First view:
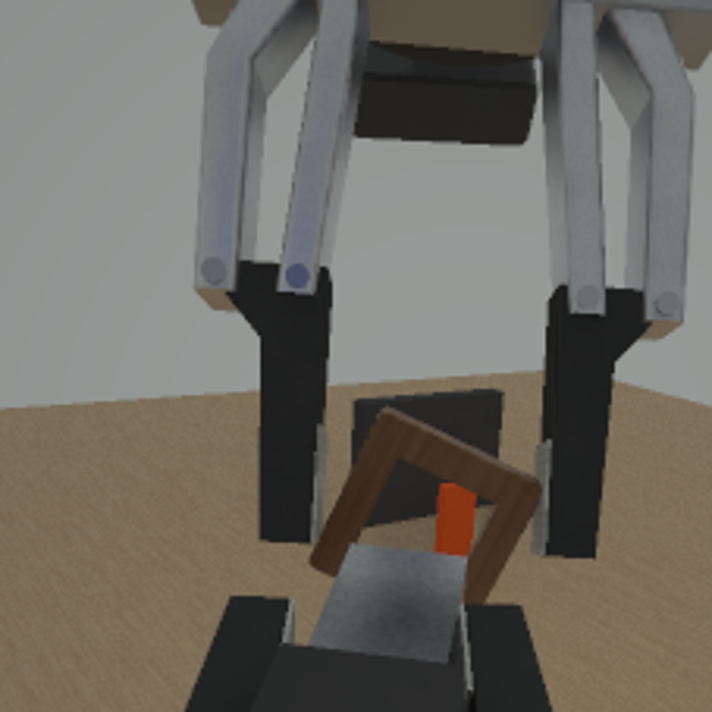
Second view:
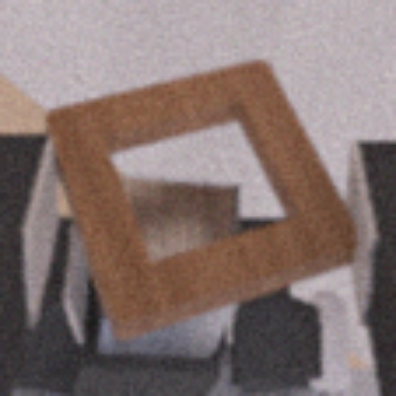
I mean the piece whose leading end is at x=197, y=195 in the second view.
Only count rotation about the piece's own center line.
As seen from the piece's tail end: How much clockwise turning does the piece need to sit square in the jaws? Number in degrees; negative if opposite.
22
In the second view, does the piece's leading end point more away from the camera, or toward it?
away
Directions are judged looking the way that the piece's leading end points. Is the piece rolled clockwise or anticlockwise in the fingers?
anticlockwise
